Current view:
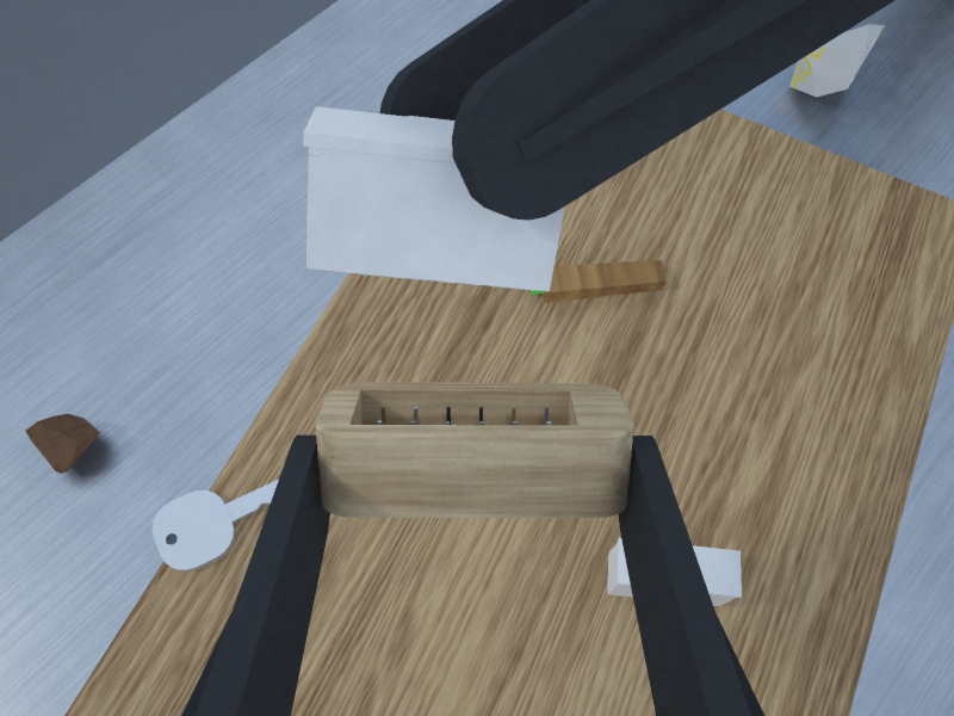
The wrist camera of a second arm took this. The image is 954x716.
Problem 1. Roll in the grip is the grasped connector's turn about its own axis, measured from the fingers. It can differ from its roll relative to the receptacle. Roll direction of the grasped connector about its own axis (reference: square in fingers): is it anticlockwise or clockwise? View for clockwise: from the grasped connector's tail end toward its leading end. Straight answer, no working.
Clockwise
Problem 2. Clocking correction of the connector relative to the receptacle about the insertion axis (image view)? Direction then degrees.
CW 3 deg
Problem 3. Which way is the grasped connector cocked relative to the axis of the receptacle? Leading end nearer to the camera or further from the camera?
Further
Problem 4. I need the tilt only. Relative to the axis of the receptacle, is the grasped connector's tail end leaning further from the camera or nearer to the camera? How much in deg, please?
Nearer, 9°
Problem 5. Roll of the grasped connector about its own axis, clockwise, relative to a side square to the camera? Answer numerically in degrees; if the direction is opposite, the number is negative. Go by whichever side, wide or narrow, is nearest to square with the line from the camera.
-2
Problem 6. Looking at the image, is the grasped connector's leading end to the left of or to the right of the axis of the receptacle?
Left
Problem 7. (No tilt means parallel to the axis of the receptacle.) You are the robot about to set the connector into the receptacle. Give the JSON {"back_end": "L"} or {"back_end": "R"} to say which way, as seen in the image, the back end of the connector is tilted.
{"back_end": "R"}
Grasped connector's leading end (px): (429, 263)
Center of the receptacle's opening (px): (464, 407)
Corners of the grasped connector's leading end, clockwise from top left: (316, 235), (539, 256), (549, 292), (306, 270)
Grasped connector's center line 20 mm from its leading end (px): (441, 145)
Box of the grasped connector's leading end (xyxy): [306, 235, 549, 292]
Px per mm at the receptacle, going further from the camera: 2.3
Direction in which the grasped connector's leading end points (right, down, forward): [-0.12, 0.85, 0.51]
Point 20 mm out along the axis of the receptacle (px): (464, 300)
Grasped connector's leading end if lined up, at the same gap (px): (464, 262)
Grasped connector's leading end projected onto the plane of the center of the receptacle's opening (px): (432, 407)
